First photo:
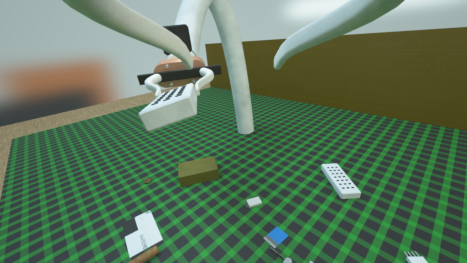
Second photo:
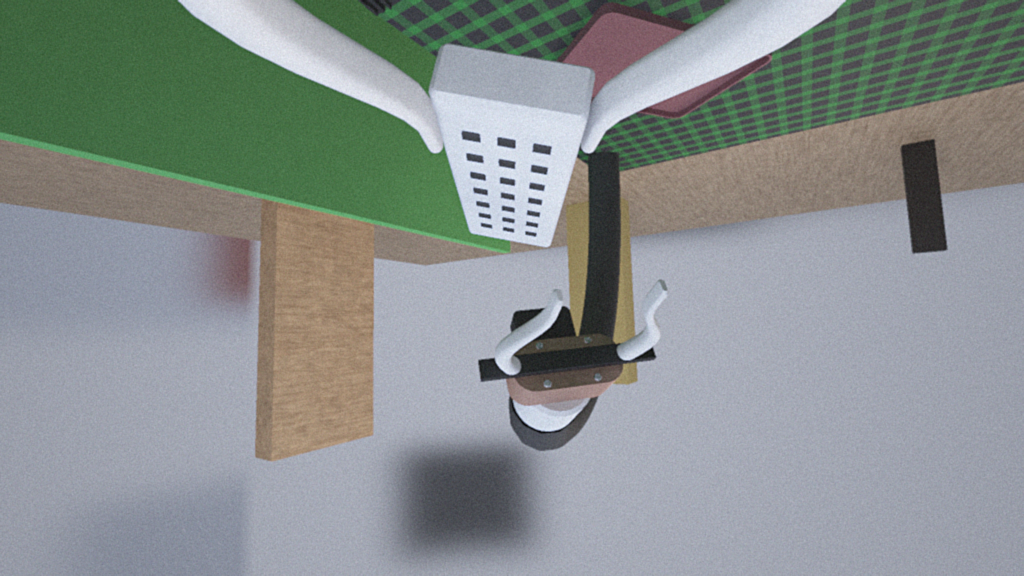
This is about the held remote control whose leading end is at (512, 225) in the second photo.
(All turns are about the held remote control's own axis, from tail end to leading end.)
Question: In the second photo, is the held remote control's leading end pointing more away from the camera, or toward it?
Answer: away
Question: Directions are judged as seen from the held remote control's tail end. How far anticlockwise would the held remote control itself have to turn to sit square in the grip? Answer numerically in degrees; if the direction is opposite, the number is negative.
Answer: 11.0
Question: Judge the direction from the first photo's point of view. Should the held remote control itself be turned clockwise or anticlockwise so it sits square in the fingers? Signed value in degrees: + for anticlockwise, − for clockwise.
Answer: -11.0
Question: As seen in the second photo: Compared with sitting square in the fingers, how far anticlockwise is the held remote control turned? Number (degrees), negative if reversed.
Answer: -11.0
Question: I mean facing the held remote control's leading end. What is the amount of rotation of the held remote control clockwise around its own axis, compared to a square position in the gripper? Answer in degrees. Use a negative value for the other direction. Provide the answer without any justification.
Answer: -11.0
